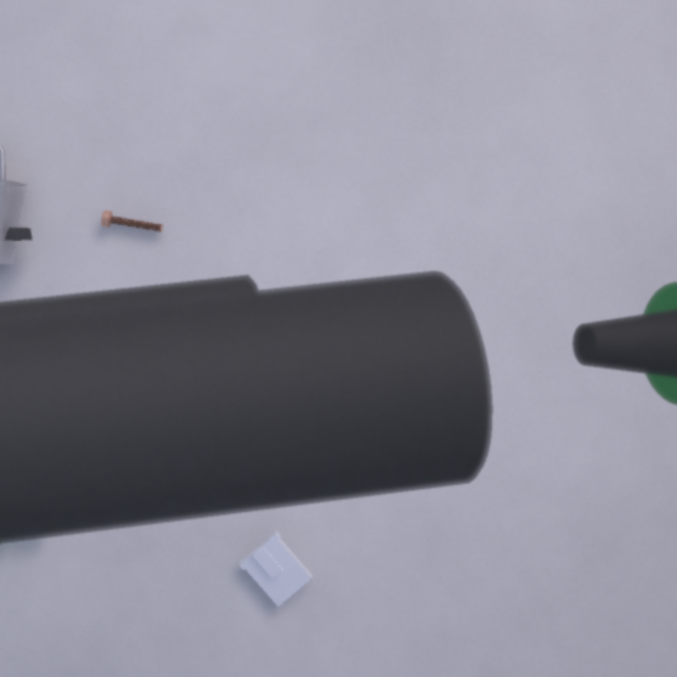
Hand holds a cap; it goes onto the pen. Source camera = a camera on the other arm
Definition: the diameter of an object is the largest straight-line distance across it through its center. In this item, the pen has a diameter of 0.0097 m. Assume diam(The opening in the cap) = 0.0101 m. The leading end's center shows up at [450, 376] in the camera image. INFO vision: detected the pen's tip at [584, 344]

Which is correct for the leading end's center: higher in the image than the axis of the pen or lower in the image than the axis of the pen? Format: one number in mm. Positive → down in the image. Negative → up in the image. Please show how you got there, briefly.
Leading end at [450, 376], pen at [584, 344]
Gap along the axis ≈ 11.3 mm
Pushed straight on, it lands at [611, 373]
Its miss has a component of 29.0 px down in the image
Scale that way ≈ 14.85 px/mm
Offset = 29.0 / 14.85 = 2.0 mm
=> 2.0

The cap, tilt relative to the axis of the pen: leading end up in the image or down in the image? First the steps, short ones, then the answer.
Leading end at [450, 376]
20 mm back along its center line: [140, 413]
If it were straight, that would be at [140, 381]
The difference has a component of 32.7 px down in the image
At about 16.3 px/mm, that's 32.7 / 16.3 = 2.0 mm
Its tail end leans asin(2.0 / 20) = 6° that way, so its leading end points up in the image
=> Up

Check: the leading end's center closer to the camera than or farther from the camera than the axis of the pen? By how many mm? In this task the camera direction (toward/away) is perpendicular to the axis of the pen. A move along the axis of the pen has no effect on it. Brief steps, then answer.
Leading end at [450, 376], pen at [584, 344]
Gap along the axis ≈ 11.3 mm
Pushed straight on, it lands at [611, 373]
Its miss has a component of 25.9 px closer to the camera
Scale that way ≈ 8.62 px/mm
Offset = 25.9 / 8.62 = 3.0 mm
=> Closer, 3.0 mm

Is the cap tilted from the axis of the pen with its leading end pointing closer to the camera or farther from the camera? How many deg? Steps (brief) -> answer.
If it were straight, the cap would be seen about 65° from end-on
It's seen about 71° from end-on
Its tail end leans 71 - 65 = 6° farther from the camera, so its leading end points closer to the camera
=> Closer, 6°

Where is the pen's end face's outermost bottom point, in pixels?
[585, 365]

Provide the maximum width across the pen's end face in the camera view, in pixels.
42 px

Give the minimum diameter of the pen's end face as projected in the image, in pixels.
24 px

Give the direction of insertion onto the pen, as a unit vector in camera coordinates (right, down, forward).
[0.99, 0.00, 0.16]
